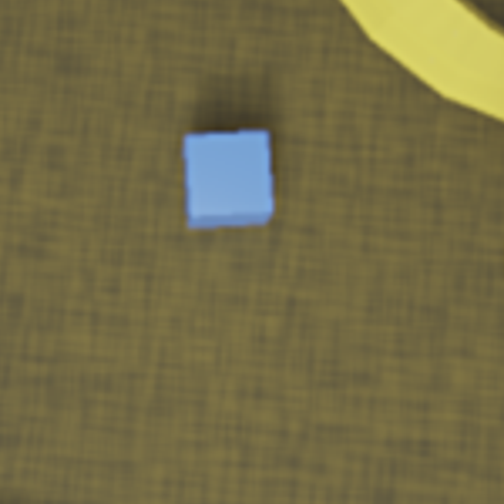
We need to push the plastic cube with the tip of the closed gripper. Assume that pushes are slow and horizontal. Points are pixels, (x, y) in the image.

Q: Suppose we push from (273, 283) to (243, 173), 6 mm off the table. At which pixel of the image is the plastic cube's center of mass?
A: (226, 180)

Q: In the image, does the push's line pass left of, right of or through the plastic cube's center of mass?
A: Right of it

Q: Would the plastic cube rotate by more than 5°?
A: Yes
